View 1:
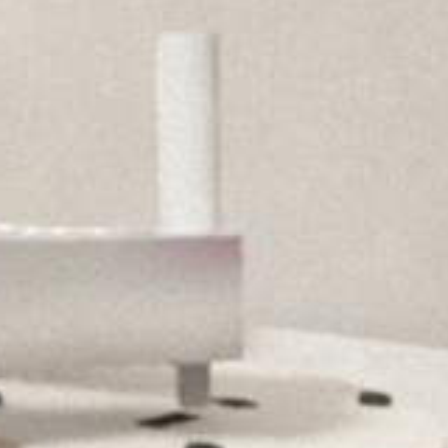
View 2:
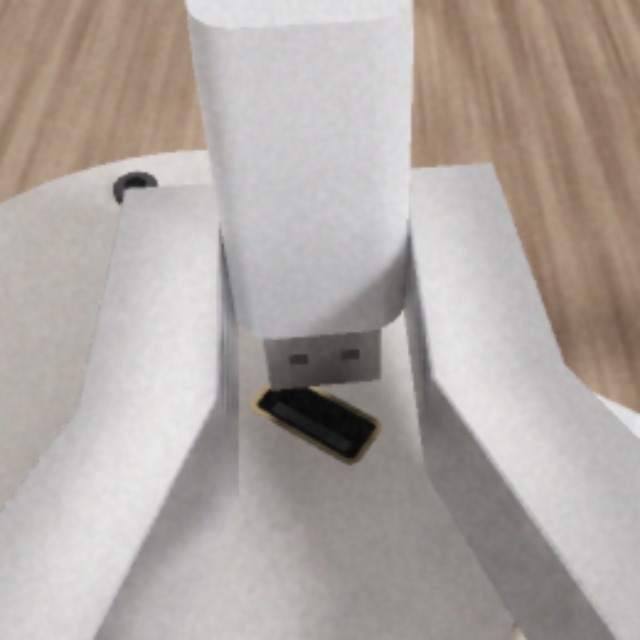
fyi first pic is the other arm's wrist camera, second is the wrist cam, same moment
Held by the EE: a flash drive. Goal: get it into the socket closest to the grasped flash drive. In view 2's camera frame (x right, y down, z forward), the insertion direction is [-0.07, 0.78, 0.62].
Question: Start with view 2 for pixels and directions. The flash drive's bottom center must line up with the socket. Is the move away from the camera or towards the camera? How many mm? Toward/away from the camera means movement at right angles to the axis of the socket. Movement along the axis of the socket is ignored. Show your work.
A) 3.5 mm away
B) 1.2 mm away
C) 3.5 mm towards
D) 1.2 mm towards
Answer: View 2: bottom at [325, 368], socket at [316, 415]
View 1: bottom at [193, 400], socket at [167, 420]
Let g be the gap along the axis, d the offset away from view 2's camera, and s the offset to the right in view 2
s ≈ 0.9 mm
In view 2 it looks 5.0 mm out along the axis: 0.58 g + 0.82 d - 0.01 s = 5.0
In view 1 it looks 3.4 mm out along the axis: 0.97 g - 0.23 s = 3.4
Solving: g = 3.7 mm, d = 3.5 mm
Answer: C

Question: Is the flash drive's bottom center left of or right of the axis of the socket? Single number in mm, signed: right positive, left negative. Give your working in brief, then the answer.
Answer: Bottom at [325, 368], socket at [316, 415]
Gap along the axis ≈ 3.7 mm
Pushed straight in, it lands at [324, 389]
Its miss has a component of 8.4 px right
Scale that way ≈ 9.15 px/mm
Offset = 8.4 / 9.15 = 0.9 mm
Answer: +0.9

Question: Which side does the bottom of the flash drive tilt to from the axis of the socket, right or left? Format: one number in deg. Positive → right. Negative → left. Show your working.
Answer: Bottom at [325, 368]
30 mm back along its center line: [312, 183]
If it were straight, that would be at [329, 159]
The difference has a component of 16.3 px left
At about 11.24 px/mm, that's 16.3 / 11.24 = 1.5 mm
Its tail end leans asin(1.5 / 30) = 3° that way, so its bottom points right
Answer: +3

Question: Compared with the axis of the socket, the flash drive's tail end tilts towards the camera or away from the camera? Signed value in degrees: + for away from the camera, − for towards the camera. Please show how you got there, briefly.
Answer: If it were straight, the flash drive would be seen about 38° from end-on
It's seen about 32° from end-on
Its tail end leans 38 - 32 = 6° towards the camera, so its bottom points away from the camera
Answer: -6

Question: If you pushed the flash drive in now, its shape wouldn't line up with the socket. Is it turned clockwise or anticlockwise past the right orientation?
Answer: It's turned anticlockwise past it.
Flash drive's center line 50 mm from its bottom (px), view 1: [188, 47]
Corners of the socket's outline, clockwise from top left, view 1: [129, 423], [176, 411], [204, 417], [158, 430]
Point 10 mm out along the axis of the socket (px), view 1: [173, 355]
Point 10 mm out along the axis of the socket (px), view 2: [316, 357]
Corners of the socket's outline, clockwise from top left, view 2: [282, 373], [378, 425], [352, 461], [254, 405]
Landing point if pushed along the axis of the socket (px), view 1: [190, 423]
